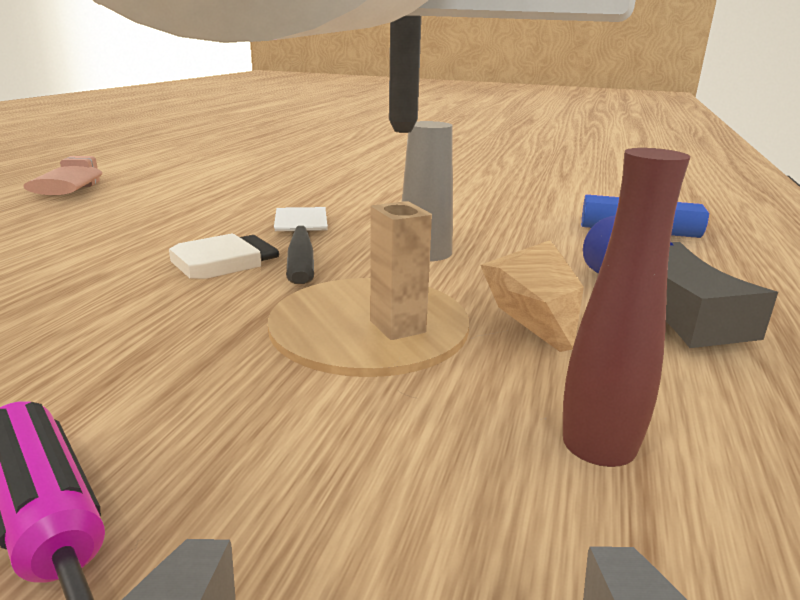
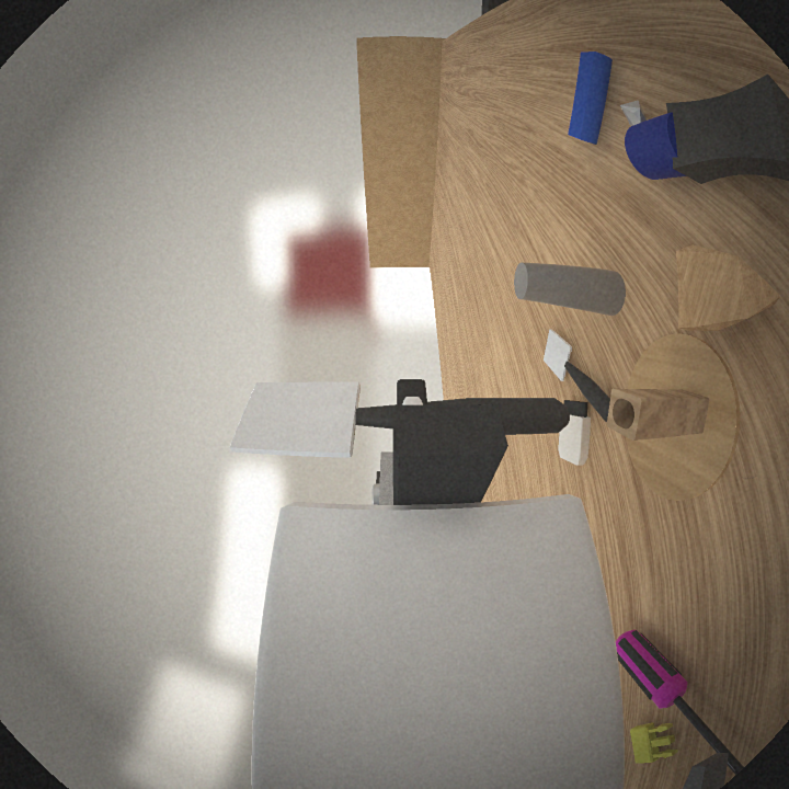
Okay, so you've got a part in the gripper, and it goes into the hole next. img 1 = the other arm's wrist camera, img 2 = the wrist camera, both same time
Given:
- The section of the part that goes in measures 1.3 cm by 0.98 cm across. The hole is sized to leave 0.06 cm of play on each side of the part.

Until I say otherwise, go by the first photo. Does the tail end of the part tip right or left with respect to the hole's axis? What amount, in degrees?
0°

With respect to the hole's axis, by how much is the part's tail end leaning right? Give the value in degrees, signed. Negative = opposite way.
0

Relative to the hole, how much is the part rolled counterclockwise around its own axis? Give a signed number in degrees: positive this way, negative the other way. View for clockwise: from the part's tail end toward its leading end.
-32

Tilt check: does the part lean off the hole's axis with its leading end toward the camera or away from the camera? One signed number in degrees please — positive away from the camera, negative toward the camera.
0

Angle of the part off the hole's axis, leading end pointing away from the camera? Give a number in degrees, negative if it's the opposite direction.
0
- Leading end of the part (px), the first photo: (403, 131)
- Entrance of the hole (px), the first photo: (400, 210)
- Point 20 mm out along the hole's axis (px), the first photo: (402, 154)
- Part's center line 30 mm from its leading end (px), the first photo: (405, 36)
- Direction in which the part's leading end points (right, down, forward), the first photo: [-0.02, 0.91, 0.42]
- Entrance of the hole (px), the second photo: (623, 413)
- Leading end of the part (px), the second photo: (564, 415)
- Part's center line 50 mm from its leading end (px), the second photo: (424, 416)
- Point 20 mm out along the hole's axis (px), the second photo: (582, 414)
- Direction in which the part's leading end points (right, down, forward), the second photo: [1.00, 0.00, -0.01]
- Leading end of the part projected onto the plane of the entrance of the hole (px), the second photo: (623, 413)
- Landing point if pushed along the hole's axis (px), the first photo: (401, 210)
